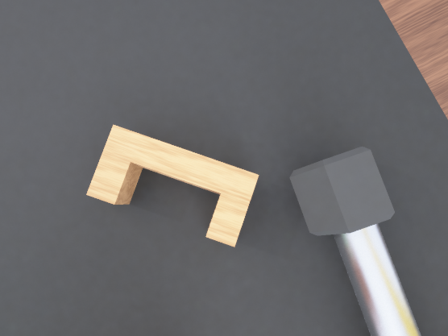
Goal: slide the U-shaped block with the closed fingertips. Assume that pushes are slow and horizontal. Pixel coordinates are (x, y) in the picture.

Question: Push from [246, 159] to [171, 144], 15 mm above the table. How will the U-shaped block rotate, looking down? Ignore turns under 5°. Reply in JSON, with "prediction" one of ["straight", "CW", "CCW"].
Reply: {"prediction": "straight"}
